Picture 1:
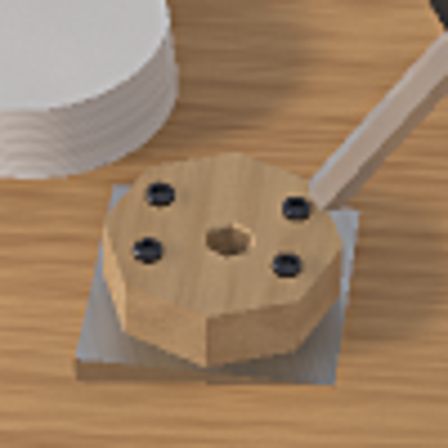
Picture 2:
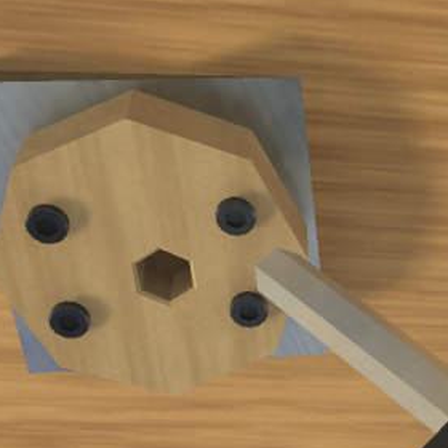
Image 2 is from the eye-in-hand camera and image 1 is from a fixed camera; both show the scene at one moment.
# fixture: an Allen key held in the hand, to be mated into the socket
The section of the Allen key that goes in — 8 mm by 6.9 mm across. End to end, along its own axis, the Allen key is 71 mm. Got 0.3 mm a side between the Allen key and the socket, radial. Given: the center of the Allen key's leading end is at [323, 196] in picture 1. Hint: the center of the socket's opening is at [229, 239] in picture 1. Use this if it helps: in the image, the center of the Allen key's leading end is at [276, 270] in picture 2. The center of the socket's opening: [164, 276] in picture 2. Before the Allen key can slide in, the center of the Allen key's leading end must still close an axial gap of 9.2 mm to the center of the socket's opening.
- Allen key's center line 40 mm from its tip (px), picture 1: [438, 69]
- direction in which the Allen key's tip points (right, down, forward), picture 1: [-0.53, 0.55, 0.64]
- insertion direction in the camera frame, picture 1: [-0.07, 0.72, 0.69]
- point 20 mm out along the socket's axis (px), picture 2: [154, 339]
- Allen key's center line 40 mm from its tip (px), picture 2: [432, 391]
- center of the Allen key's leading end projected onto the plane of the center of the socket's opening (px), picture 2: [276, 244]
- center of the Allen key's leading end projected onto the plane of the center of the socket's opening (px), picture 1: [321, 233]
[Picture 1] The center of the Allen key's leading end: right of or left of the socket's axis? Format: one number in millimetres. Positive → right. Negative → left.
17.1
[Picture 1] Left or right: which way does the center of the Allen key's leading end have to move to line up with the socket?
left
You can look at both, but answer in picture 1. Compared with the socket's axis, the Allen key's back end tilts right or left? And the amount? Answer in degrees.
right, 29°
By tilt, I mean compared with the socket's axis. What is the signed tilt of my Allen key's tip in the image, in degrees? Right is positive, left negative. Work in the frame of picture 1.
-29°
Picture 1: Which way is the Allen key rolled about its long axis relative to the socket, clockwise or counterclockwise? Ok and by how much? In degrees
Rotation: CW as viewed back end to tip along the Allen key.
clockwise, 1°
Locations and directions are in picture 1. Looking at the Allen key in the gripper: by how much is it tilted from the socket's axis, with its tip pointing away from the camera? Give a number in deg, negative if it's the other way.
5
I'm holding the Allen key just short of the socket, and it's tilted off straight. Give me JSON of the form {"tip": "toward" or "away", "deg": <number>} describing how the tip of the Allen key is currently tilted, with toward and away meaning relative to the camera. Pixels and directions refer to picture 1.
{"tip": "away", "deg": 5}
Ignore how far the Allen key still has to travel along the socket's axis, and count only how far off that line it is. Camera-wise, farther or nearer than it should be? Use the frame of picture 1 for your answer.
Farther
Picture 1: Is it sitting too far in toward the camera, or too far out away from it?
Too far out away from it
